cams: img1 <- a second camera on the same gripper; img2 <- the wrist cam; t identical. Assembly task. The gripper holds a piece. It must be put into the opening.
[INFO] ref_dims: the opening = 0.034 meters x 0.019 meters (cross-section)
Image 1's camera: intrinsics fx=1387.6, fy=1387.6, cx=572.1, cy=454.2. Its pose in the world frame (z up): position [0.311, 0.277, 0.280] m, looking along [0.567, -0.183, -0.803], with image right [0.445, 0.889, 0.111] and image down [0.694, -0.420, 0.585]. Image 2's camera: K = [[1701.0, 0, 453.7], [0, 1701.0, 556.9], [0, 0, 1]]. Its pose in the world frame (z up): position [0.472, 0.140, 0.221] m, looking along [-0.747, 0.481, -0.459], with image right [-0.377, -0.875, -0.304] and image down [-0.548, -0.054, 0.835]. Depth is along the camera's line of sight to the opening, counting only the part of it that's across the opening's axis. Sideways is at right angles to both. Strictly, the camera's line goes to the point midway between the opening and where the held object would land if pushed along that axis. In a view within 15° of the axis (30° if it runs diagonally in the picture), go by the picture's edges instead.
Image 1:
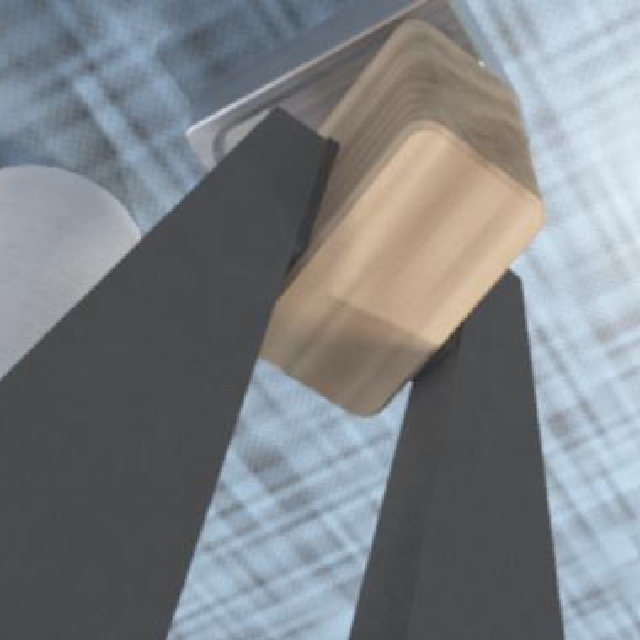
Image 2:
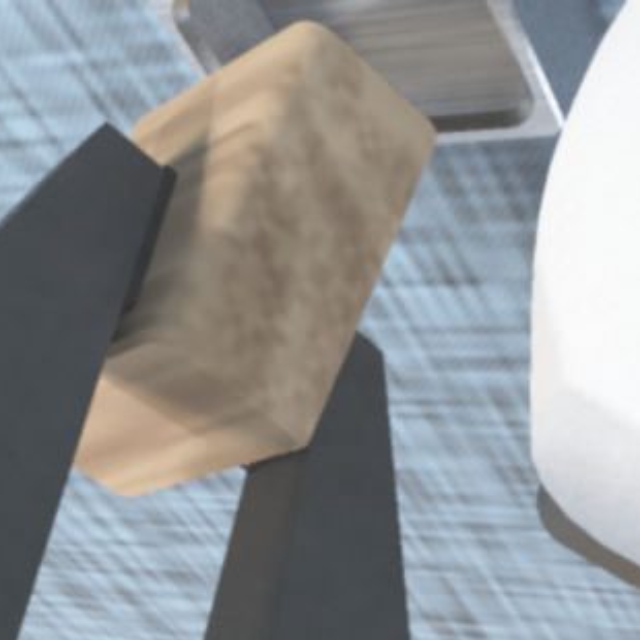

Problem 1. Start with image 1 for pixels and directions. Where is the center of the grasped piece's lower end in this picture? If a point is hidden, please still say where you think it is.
(389, 153)
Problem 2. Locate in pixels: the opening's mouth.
(360, 142)
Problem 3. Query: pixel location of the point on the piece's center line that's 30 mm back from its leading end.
(392, 253)
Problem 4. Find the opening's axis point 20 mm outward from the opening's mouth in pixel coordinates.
(358, 208)
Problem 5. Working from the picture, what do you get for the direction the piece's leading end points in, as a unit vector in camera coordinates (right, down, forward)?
[-0.12, -0.55, 0.83]
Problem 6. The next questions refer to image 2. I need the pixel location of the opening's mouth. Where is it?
(350, 59)
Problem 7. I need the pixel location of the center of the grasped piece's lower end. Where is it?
(283, 127)
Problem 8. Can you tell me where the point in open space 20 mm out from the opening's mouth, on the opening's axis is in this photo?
(281, 204)
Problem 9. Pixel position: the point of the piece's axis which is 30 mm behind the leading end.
(168, 366)
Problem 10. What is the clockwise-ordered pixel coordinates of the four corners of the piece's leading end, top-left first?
(138, 123), (315, 15), (440, 130), (256, 219)
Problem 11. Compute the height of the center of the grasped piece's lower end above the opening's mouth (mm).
9.0 mm
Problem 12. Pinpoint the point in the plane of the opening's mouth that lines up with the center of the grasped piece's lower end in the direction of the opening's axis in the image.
(313, 64)
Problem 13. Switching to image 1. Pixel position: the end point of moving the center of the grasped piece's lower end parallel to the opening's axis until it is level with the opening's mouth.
(389, 126)
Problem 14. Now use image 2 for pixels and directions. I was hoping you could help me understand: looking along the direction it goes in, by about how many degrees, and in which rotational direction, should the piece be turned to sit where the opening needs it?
22° clockwise
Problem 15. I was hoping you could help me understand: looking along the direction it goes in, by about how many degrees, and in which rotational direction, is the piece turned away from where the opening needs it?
22° counterclockwise
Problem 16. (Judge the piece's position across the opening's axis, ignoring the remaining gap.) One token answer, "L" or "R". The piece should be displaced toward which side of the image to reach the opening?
R
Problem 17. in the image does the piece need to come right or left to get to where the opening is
right
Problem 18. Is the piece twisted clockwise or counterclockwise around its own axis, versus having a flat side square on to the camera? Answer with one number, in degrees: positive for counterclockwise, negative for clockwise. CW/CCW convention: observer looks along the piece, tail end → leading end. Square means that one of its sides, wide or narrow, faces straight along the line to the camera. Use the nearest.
-22
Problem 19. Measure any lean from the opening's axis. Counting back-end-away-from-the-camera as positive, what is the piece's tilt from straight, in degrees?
3 degrees
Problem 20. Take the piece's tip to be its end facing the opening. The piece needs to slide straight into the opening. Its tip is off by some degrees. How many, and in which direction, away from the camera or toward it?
3 degrees, toward the camera.
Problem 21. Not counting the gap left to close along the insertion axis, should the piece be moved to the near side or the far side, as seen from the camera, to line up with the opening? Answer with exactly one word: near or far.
near
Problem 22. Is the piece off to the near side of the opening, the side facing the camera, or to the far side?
far
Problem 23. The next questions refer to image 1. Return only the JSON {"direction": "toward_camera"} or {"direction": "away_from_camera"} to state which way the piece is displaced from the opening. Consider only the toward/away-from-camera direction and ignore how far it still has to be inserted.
{"direction": "toward_camera"}
